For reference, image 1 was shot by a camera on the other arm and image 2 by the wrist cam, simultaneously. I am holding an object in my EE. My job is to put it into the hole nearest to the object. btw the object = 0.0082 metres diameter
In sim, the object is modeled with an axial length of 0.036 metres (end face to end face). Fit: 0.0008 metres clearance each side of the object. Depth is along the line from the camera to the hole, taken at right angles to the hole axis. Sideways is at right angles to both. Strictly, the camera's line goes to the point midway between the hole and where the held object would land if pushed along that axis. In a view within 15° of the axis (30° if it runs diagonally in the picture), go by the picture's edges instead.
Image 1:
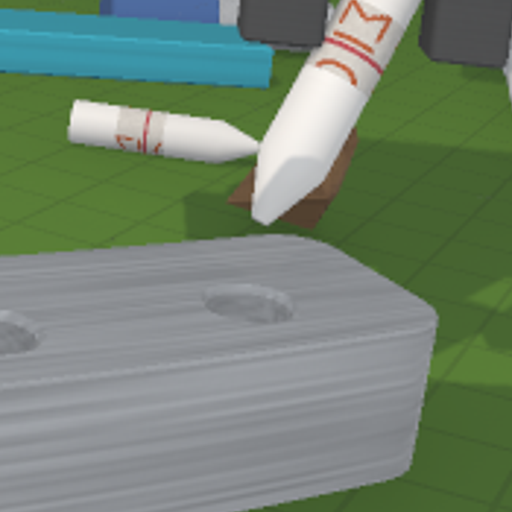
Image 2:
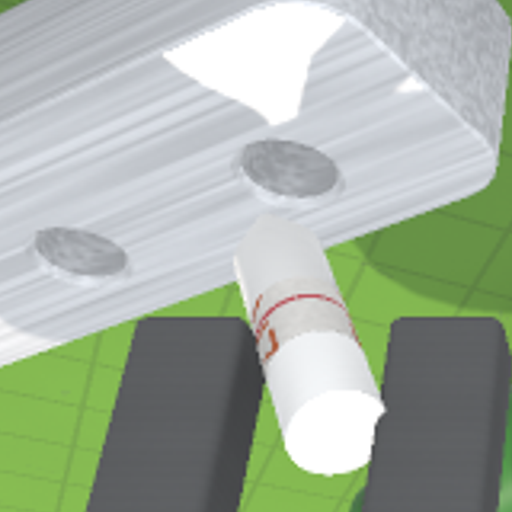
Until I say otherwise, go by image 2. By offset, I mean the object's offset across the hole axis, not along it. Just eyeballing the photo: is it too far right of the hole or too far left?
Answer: It's too far left.

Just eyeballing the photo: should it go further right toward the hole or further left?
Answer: It should go further right.

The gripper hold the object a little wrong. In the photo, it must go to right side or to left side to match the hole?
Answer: Right side

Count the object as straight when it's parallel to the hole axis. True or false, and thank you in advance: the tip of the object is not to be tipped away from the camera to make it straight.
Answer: True

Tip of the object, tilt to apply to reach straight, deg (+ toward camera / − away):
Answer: 29.4°

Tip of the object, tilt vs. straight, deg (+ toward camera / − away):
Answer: -29.4°

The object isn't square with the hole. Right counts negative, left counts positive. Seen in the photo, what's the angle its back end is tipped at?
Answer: -14.2°

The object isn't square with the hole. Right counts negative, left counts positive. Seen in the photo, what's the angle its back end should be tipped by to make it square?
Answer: 14.2°

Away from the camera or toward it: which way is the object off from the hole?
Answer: toward
